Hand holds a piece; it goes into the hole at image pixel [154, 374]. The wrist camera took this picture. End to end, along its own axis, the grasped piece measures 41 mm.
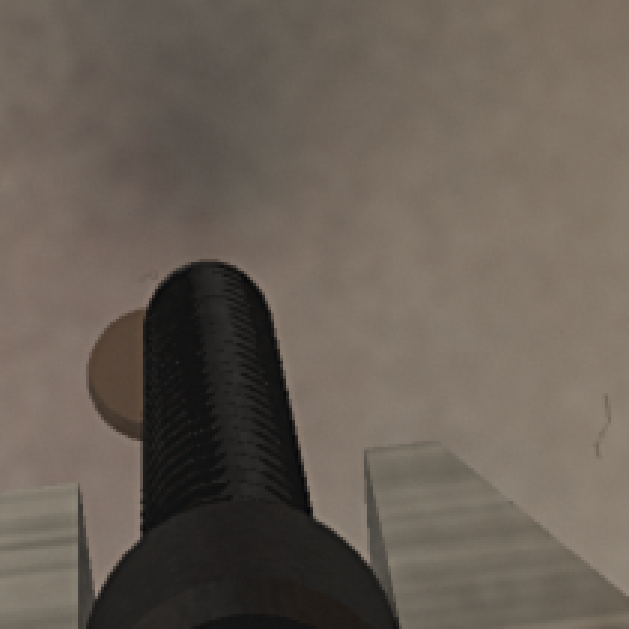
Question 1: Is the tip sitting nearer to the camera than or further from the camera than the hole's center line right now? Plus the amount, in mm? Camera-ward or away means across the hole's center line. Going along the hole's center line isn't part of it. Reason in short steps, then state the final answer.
Tip at [207, 325], hole at [154, 374]
Gap along the axis ≈ 8.9 mm
Pushed straight in, it lands at [201, 261]
Its miss has a component of 109.5 px nearer to the camera
Scale that way ≈ 15.22 px/mm
Offset = 109.5 / 15.22 = 7.2 mm
=> nearer, 7.2 mm
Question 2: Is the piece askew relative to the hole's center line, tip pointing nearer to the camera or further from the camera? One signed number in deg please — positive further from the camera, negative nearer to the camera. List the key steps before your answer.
If it were straight, the piece would be seen about 25° from end-on
It's seen about 20° from end-on
Its back end leans 25 - 20 = 5° nearer to the camera, so its tip points further from the camera
=> 5
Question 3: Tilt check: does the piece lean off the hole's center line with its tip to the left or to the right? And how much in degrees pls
0 degrees
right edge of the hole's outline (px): [221, 369]
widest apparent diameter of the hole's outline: 136 px
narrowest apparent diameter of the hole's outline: 133 px
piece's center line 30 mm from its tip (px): [235, 601]
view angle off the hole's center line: 27 degrees
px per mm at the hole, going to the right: 15.2
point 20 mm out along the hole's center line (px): [160, 564]
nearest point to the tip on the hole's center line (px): [157, 449]
